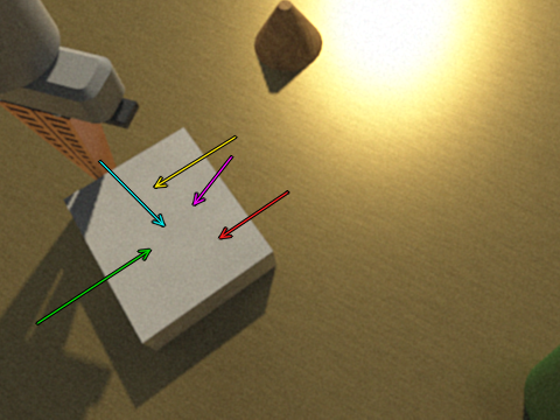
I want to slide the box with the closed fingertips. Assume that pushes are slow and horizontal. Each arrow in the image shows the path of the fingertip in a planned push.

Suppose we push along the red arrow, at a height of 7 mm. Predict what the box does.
It slides, and turns clockwise by about 10° (seen from above).
